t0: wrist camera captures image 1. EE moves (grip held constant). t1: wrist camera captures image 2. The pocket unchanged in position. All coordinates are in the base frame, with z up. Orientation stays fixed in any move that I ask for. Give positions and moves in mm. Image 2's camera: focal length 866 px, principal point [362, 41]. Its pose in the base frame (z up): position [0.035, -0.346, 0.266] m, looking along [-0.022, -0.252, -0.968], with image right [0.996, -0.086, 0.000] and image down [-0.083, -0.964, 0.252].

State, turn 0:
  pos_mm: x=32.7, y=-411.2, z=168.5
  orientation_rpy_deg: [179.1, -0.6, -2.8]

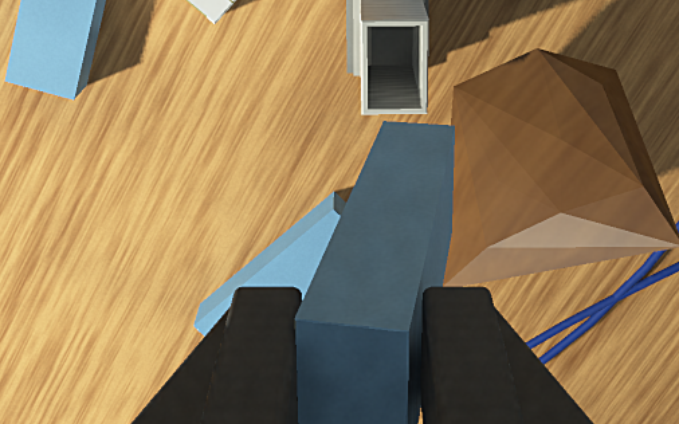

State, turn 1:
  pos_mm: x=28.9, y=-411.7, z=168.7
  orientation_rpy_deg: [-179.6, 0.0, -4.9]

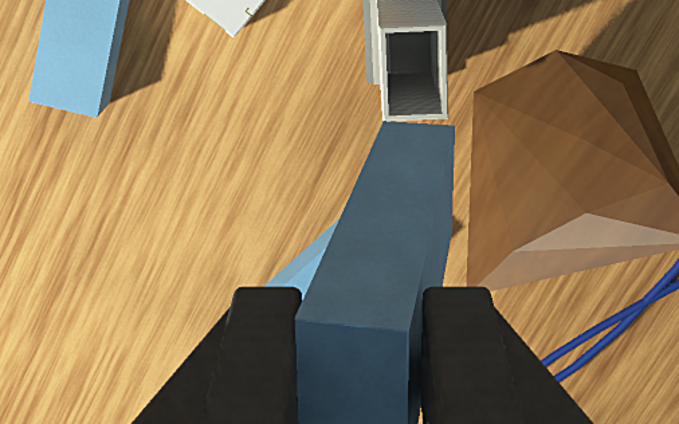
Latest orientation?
[-179.6, 0.0, -4.9]

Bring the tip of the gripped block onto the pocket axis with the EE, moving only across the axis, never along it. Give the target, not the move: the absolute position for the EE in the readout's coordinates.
x=32.0, y=-411.9, z=168.7

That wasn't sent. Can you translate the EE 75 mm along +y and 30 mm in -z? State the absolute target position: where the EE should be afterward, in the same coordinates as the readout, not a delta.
x=28.9, y=-336.7, z=138.7

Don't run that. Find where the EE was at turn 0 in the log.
x=32.7, y=-411.2, z=168.5
